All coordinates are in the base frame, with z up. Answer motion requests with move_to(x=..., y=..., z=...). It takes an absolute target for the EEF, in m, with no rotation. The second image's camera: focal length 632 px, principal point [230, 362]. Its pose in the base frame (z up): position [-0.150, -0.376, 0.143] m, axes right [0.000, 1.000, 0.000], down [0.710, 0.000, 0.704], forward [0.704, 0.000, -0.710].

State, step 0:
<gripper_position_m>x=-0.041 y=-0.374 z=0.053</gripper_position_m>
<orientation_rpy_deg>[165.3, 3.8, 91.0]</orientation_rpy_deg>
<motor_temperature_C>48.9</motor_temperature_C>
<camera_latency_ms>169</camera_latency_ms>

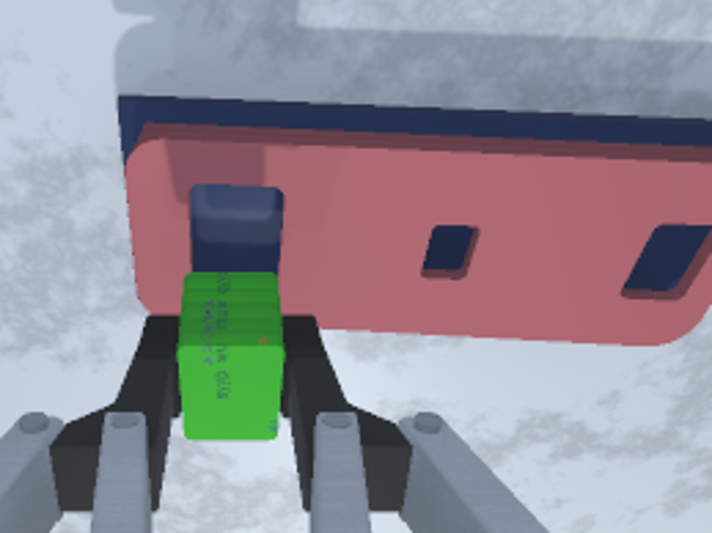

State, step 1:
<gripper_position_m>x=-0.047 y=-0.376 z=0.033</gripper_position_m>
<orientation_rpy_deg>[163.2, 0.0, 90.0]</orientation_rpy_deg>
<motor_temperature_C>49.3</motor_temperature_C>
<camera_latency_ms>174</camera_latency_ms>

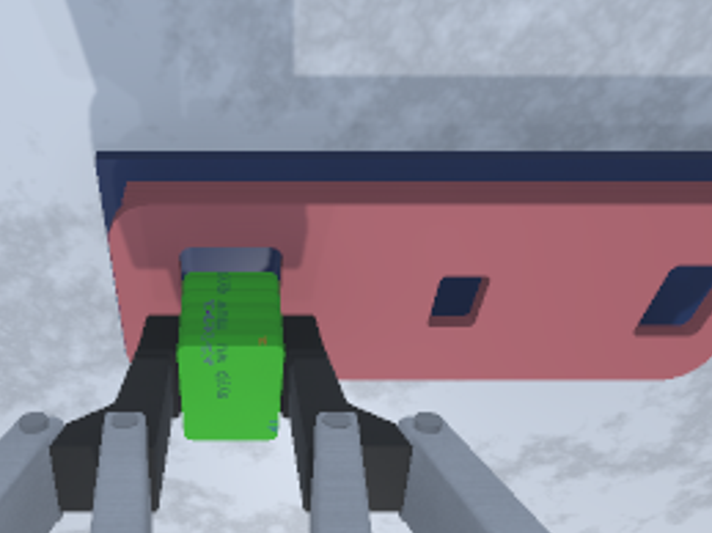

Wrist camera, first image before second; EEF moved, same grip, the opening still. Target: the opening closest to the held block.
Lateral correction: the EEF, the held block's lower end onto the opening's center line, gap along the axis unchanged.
move_to(x=-0.047, y=-0.376, z=0.033)
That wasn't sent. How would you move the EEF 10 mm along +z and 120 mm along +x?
move_to(x=0.073, y=-0.376, z=0.043)
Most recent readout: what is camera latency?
174 ms
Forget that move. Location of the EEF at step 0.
x=-0.041 y=-0.374 z=0.053
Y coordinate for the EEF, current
-0.376 m
